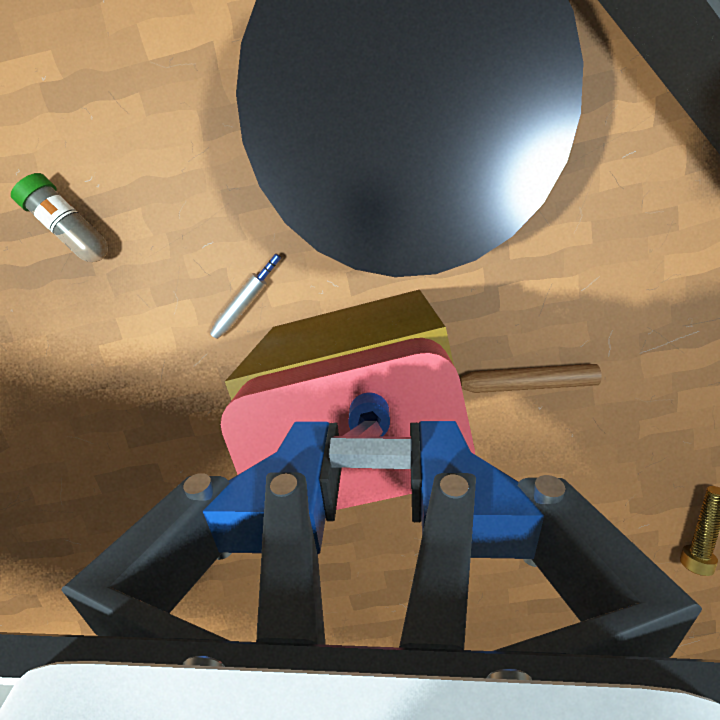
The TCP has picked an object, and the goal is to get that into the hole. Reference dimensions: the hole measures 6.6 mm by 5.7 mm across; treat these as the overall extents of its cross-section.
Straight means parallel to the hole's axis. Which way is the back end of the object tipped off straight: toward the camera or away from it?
The back end is tipped toward the camera.
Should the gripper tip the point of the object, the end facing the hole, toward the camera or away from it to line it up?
Toward the camera
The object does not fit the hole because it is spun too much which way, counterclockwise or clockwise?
clockwise
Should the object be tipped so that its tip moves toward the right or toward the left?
Its tip should move toward the left.
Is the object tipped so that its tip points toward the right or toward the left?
Its tip points toward the right.
